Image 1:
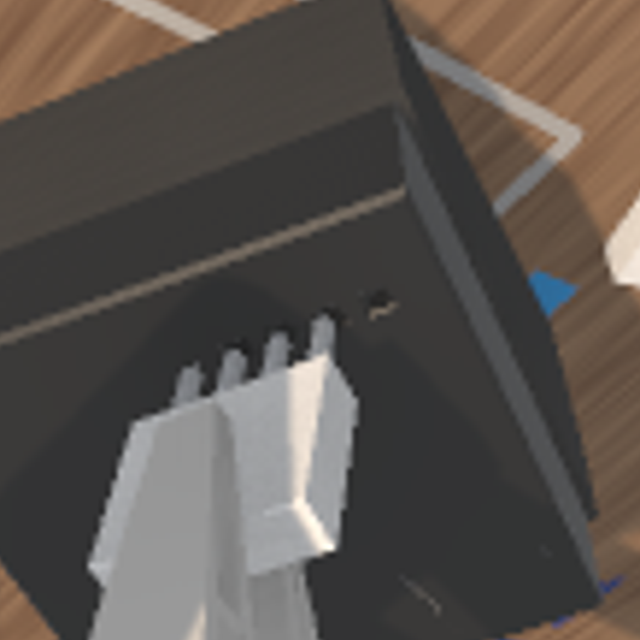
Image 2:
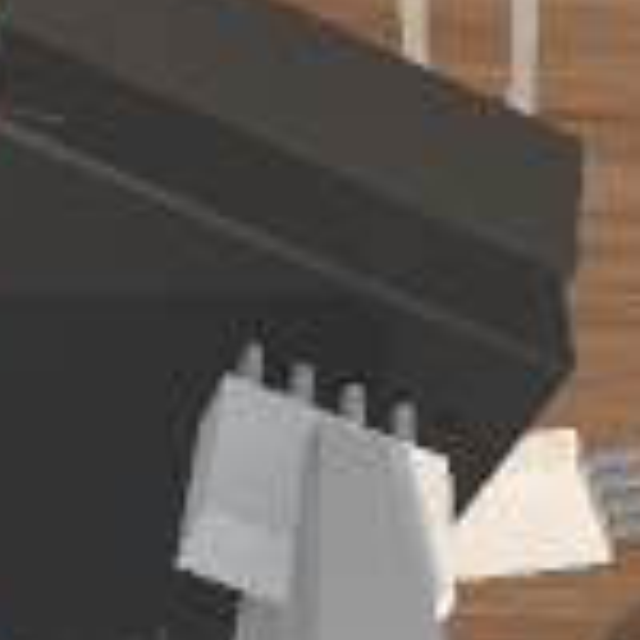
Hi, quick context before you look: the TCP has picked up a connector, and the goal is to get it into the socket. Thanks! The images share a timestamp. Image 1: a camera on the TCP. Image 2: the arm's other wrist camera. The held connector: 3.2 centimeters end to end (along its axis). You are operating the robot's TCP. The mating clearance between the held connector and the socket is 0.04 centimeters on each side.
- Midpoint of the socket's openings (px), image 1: (307, 327)
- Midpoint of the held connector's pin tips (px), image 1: (257, 349)
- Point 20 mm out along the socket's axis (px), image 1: (313, 463)
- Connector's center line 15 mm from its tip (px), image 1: (237, 440)
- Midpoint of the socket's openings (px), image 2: (378, 397)
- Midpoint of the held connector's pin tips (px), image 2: (328, 381)
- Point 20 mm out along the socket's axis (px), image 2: (381, 544)
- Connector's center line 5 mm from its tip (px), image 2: (326, 409)
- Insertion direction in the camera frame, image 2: [0.01, -0.50, 0.87]
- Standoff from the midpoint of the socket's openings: 1.0 mm
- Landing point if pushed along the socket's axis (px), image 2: (328, 375)
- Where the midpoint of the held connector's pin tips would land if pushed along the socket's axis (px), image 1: (257, 343)
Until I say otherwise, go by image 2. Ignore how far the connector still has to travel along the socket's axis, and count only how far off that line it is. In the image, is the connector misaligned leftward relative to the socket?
Yes
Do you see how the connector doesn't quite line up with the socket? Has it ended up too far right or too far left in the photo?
It's ended up too far left.
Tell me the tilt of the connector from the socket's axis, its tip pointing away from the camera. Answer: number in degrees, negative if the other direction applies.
9
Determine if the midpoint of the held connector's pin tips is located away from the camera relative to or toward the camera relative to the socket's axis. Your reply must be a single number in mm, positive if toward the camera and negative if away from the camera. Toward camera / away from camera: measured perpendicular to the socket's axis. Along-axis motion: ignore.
2.8
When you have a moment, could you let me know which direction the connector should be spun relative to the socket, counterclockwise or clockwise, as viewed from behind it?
Clockwise
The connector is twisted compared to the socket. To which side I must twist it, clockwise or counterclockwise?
Clockwise
